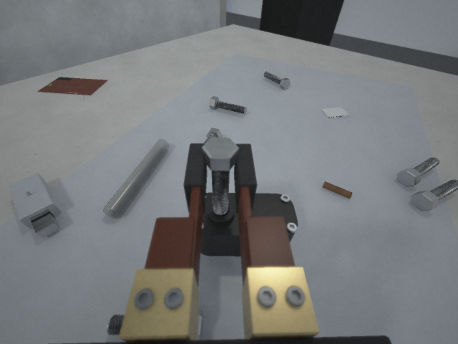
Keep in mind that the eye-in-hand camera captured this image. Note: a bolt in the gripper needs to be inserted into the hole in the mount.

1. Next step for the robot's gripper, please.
Shift the bolt 1.5 mm away from the camera. Then push it straight in.
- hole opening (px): [221, 209]
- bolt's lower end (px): [220, 208]
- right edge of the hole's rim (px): [229, 209]
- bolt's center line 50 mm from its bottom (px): [220, 149]
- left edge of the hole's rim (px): [212, 209]
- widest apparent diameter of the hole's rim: 16 px
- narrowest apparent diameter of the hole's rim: 14 px
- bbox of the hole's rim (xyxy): [213, 202, 229, 216]
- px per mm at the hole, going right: 1.5
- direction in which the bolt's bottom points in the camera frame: [-0.02, 0.70, 0.71]
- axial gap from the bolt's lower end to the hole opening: 2.8 mm
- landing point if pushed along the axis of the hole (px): [220, 211]
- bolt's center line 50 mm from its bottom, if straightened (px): [220, 149]
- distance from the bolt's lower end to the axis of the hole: 1.6 mm
